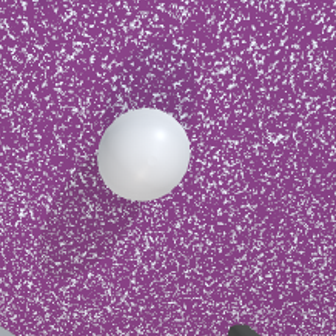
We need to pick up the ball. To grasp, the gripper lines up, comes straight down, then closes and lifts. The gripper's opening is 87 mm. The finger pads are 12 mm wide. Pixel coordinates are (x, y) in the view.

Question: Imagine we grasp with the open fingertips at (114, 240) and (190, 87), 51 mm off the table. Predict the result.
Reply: It slips out of the fingers as they lift.
